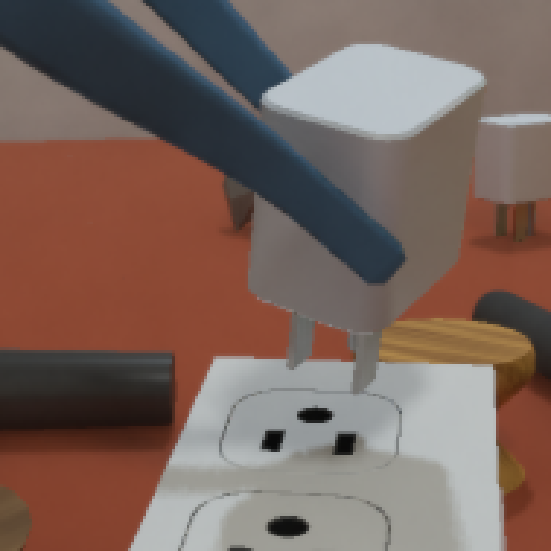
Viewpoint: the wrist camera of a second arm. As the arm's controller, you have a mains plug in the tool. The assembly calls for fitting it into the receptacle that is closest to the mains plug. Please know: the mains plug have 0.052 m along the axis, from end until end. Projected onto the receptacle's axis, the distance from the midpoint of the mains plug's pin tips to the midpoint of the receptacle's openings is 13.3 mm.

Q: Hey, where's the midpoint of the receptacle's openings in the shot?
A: (311, 429)

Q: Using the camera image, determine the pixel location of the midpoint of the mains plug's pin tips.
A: (344, 362)

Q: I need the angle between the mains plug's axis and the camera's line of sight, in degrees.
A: 58 deg

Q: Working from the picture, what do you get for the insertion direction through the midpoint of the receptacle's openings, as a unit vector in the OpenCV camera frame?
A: [0.04, 0.95, 0.32]

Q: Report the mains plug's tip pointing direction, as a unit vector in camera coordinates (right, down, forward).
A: [-0.06, 0.88, 0.48]

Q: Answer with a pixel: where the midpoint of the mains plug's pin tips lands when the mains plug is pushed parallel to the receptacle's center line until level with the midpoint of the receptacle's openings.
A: (345, 430)

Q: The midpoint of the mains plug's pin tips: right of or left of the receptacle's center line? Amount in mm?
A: Right, 6 mm

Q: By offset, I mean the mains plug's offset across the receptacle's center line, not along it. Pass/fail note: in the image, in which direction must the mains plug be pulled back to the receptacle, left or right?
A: Left

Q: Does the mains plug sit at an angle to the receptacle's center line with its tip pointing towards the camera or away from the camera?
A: Away

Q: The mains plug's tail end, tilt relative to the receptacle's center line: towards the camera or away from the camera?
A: Towards

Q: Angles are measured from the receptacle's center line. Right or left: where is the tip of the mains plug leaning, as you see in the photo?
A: left

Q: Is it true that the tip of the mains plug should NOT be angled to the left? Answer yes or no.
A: yes

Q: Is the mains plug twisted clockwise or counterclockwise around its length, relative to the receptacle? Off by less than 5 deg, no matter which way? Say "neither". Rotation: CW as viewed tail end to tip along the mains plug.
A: Clockwise

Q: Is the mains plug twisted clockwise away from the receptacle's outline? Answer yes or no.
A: Yes
